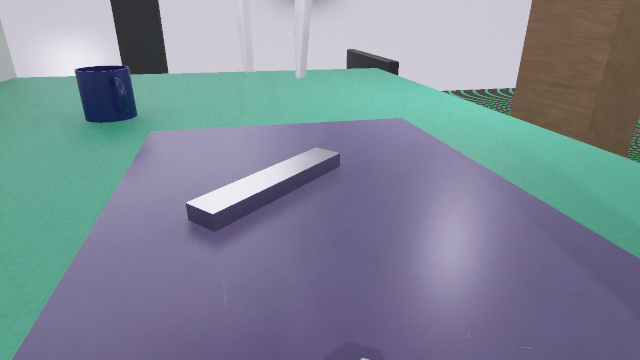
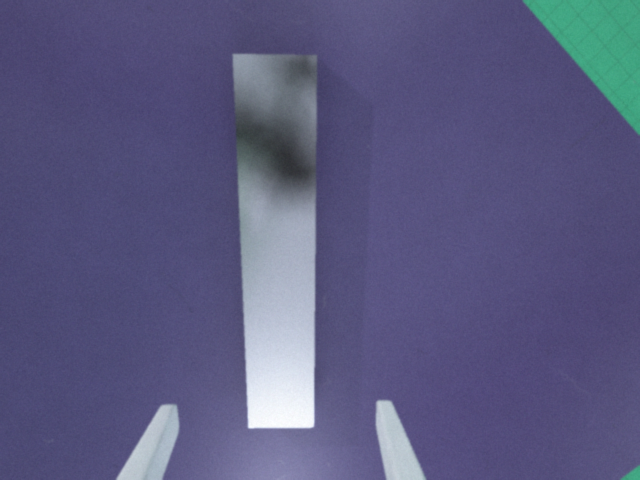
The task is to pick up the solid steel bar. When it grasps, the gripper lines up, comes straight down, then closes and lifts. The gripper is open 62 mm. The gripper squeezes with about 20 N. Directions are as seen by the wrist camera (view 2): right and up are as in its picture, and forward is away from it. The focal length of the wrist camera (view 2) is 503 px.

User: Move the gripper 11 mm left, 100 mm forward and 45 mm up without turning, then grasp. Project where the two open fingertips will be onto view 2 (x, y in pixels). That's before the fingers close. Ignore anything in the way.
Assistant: [212, 259] and [333, 258]

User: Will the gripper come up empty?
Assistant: No

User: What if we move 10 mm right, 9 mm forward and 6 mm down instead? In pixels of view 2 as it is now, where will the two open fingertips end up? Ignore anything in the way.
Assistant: [215, 423] and [402, 420]

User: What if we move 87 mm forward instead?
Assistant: [228, 353] and [356, 351]

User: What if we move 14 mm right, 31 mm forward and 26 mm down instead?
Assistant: [238, 455] and [403, 452]

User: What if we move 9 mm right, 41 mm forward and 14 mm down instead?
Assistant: [230, 414] and [387, 411]

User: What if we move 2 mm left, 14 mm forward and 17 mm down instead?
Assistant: [183, 451] and [365, 447]

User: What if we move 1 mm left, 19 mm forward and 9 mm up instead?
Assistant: [189, 373] and [366, 370]
